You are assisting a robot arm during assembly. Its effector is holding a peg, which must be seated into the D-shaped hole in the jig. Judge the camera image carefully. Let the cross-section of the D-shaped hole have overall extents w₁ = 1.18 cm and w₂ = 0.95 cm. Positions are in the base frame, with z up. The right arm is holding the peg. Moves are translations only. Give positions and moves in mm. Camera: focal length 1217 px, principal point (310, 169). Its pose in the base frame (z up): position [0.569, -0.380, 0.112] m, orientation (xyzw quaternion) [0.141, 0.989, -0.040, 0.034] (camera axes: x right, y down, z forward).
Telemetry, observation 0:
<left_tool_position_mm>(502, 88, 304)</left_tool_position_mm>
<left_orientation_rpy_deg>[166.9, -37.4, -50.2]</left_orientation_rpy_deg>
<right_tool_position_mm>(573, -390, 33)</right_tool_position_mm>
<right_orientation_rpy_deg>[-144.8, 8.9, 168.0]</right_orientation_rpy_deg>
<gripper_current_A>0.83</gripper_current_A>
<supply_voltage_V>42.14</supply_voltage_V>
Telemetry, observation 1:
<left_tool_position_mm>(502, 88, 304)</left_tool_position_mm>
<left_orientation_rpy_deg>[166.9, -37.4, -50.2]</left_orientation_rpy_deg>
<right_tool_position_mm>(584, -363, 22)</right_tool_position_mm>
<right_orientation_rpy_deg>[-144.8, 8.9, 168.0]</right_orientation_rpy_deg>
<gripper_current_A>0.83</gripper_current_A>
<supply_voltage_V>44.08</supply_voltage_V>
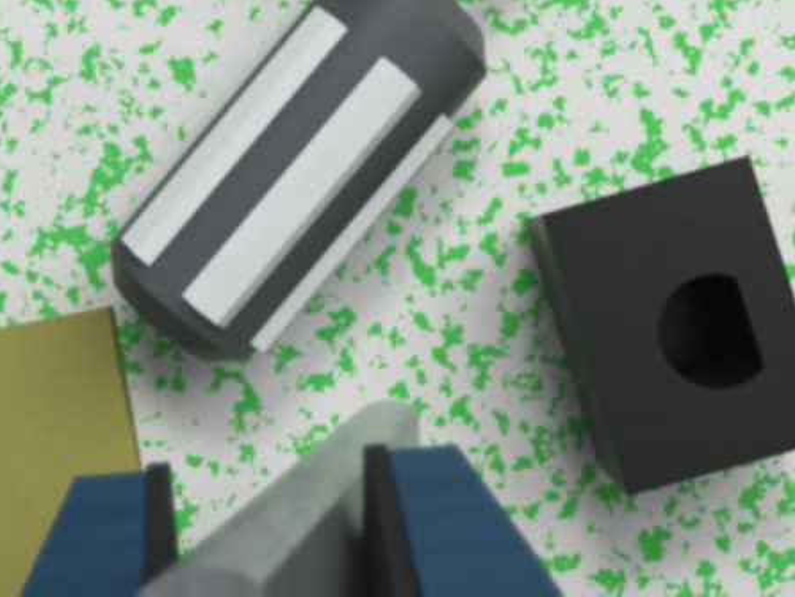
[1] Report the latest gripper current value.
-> 0.83 A
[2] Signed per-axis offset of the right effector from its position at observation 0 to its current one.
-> (11, 27, -11)
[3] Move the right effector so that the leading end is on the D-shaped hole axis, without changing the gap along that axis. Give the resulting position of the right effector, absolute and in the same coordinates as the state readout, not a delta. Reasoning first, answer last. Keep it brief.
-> Now at (584, -363, 22)
Move by (-35, -3, 0)
x: 584 - 35 = 549
y: -363 - 3 = -366
z: 22 + 0 = 22
Answer: (549, -366, 22)
